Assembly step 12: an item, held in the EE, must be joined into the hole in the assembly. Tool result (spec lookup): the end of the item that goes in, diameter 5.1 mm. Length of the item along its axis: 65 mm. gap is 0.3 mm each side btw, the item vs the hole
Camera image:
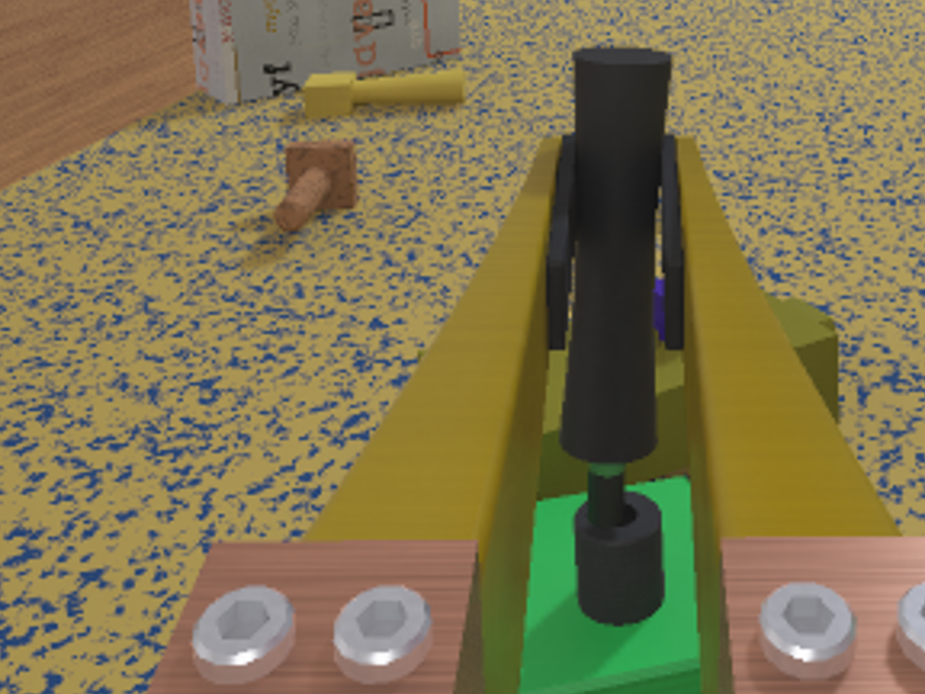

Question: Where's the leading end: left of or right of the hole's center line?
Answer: Left
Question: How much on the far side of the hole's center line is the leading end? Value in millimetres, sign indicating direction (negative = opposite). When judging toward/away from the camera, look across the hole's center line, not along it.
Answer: -3
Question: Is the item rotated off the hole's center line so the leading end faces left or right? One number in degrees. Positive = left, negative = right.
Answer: +5
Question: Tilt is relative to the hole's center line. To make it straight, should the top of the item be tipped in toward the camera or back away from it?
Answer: It should be tipped 3 degrees in toward the camera.
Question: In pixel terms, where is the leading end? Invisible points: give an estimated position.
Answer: (605, 518)
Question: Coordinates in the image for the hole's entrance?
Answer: (617, 514)
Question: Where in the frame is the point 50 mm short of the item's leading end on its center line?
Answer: (618, 165)
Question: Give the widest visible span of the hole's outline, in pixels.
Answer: 40 px
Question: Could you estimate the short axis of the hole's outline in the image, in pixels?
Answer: 24 px
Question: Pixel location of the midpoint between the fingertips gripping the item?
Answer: (619, 169)
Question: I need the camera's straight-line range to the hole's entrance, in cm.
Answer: 19.5 cm
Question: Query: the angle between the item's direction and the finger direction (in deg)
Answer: 101°
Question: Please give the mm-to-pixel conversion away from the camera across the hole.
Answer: 4.3
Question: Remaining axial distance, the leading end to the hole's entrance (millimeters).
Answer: 2 mm
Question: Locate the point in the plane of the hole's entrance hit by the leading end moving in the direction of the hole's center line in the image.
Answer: (605, 528)
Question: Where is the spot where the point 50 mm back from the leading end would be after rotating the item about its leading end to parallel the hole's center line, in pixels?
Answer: (588, 172)
